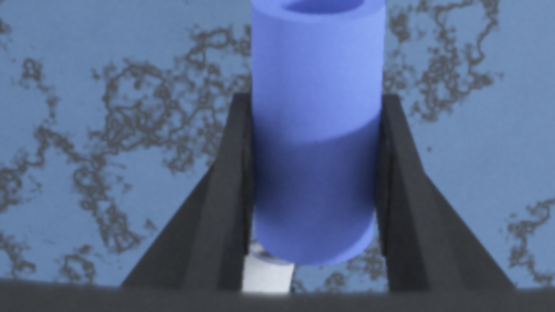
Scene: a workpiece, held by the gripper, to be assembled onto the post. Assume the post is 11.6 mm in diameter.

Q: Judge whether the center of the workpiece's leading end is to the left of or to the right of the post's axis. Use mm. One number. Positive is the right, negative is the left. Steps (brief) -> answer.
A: Leading end at (313, 231), post at (266, 249)
Gap along the axis ≈ 5.5 mm
Pushed straight on, it lands at (299, 262)
Its miss has a component of 34.7 px to the right
Scale that way ≈ 6.68 px/mm
Offset = 34.7 / 6.68 = 5.2 mm
So: 5.2

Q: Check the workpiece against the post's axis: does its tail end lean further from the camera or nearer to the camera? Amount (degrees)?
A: 17 degrees nearer

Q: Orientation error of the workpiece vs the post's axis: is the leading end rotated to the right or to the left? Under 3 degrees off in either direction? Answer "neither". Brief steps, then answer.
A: Leading end at (313, 231)
30 mm back along its center line: (317, 45)
If it were straight, that would be at (396, 47)
The difference has a component of 72.3 px to the left
At about 7.32 px/mm, that's 72.3 / 7.32 = 9.9 mm
Its tail end leans asin(9.9 / 30) = 19° that way, so its leading end points to the right
So: Right
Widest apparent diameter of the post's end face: 60 px
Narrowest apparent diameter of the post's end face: 23 px
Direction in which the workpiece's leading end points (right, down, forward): [-0.01, 0.94, 0.34]
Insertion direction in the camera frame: [-0.38, 0.92, 0.11]
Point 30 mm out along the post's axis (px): (347, 69)
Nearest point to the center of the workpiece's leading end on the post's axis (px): (280, 218)
